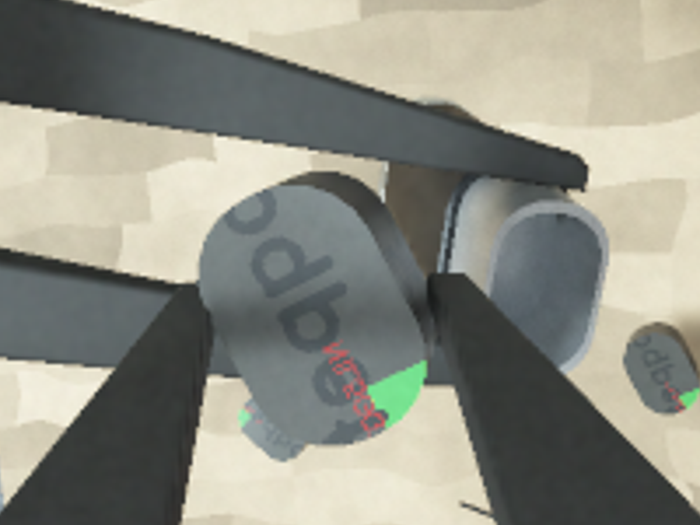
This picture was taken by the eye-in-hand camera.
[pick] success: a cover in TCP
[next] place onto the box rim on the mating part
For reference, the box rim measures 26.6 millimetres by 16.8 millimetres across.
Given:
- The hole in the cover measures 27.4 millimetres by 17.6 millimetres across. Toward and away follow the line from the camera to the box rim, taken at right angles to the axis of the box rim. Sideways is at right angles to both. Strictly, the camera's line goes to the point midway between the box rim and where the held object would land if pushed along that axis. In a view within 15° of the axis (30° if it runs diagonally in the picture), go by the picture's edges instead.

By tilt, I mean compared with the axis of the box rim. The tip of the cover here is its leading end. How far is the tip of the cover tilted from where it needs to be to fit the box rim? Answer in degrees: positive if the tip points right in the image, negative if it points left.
+8°

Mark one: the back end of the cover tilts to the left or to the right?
left

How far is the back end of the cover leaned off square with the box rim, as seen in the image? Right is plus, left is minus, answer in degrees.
-8°

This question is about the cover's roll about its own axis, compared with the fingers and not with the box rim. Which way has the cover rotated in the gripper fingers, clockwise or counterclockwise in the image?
Counterclockwise

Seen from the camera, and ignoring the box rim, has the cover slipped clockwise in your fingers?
No

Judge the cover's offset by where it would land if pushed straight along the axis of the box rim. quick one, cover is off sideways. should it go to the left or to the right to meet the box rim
to the right

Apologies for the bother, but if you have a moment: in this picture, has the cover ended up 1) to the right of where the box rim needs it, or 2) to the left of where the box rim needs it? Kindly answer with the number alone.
2

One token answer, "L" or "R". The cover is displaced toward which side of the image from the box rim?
L

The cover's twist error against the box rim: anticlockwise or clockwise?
The twist error is anticlockwise.

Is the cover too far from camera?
No

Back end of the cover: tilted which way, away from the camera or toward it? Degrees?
Toward the camera, 12°

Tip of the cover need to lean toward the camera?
Yes

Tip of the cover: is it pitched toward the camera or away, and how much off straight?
Away, 12°
